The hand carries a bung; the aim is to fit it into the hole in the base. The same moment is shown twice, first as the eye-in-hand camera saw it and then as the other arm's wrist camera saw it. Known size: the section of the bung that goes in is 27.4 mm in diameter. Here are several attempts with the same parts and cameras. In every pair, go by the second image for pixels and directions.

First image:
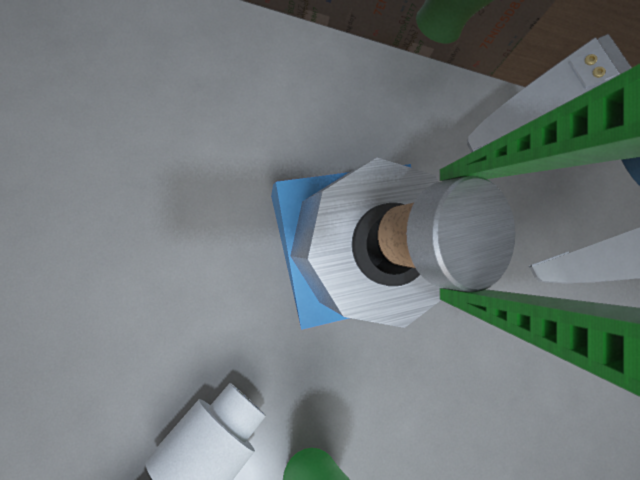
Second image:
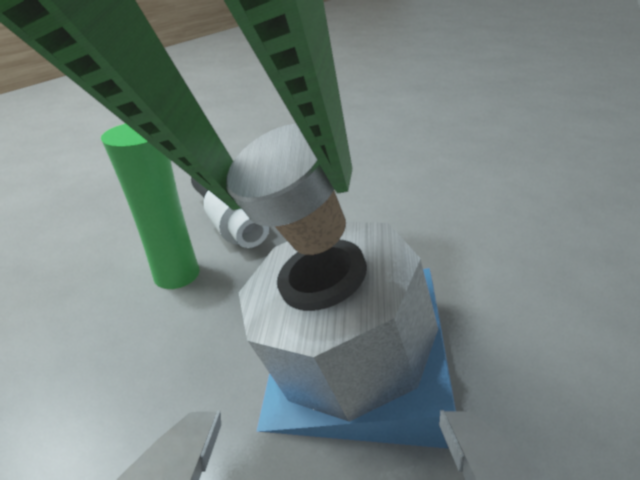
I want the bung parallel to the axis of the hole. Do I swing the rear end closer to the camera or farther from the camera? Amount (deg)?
farther, 10.4°

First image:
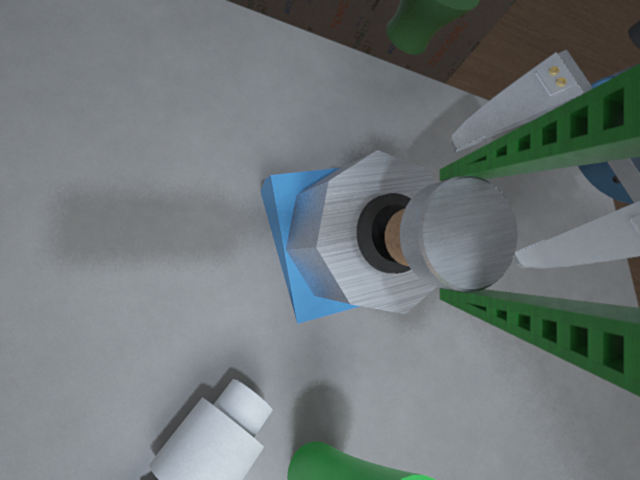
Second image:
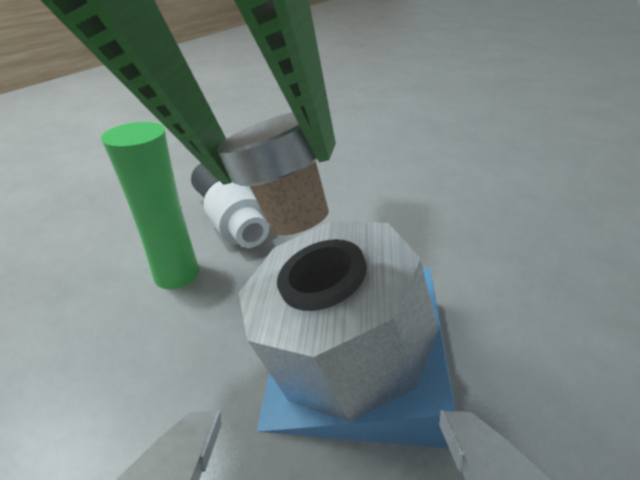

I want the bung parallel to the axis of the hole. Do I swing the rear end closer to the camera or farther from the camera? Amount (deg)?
closer, 6.8°

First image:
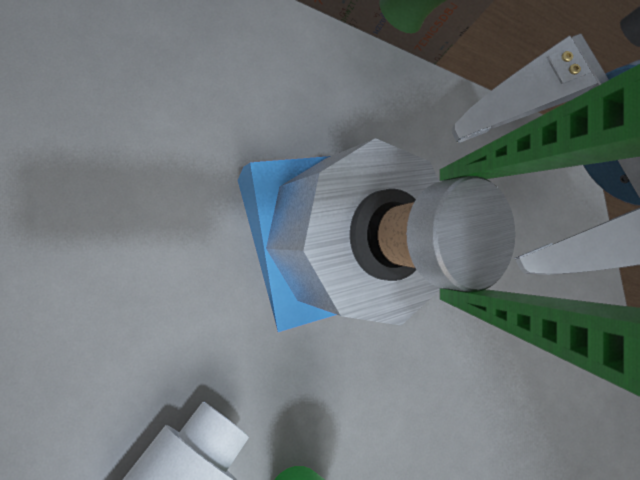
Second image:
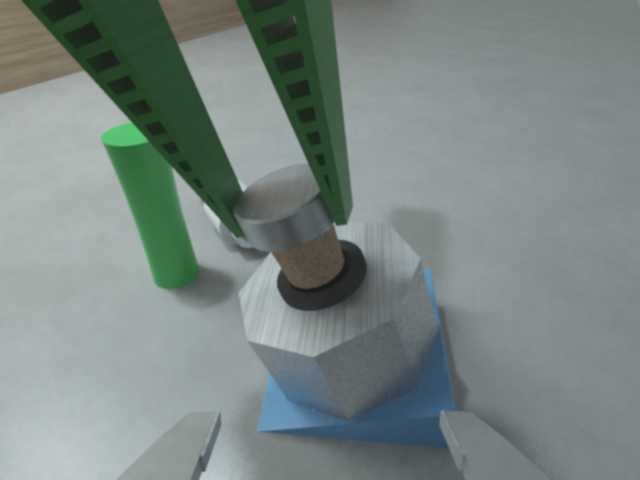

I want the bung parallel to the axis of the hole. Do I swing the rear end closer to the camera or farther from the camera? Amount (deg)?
0.0°

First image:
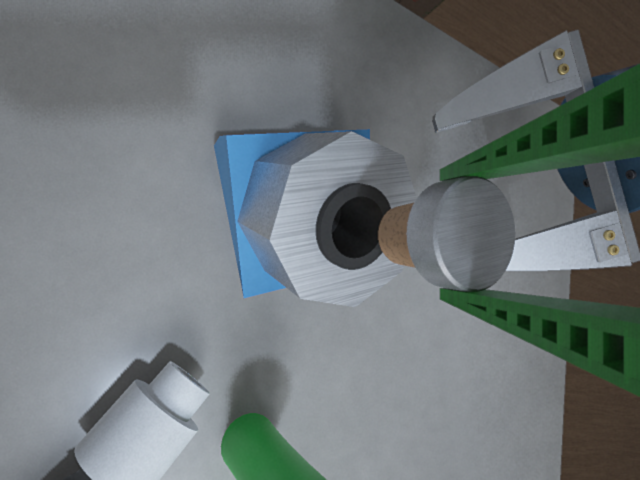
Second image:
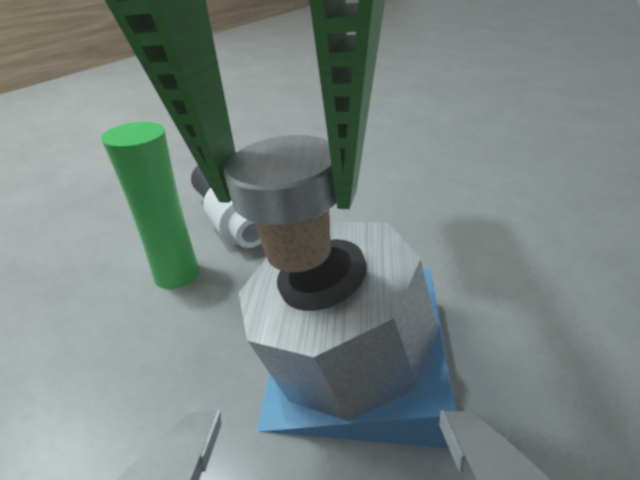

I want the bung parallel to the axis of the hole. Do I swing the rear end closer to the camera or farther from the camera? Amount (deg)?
farther, 4.3°

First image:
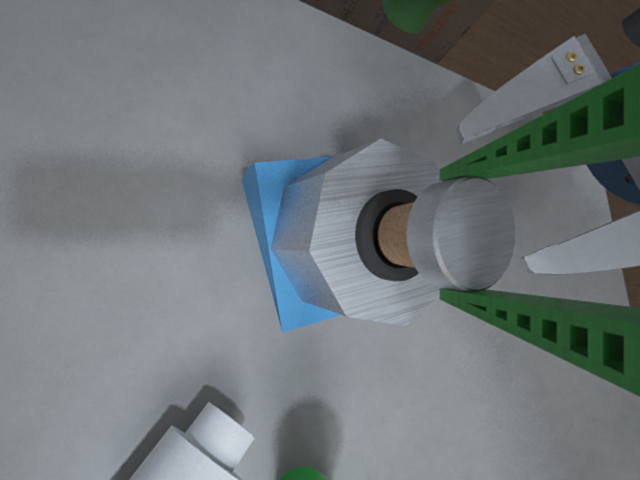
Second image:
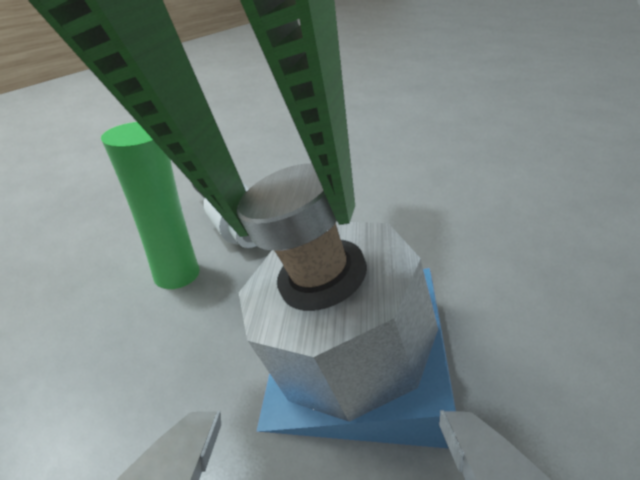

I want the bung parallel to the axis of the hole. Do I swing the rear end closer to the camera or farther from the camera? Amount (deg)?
0.0°
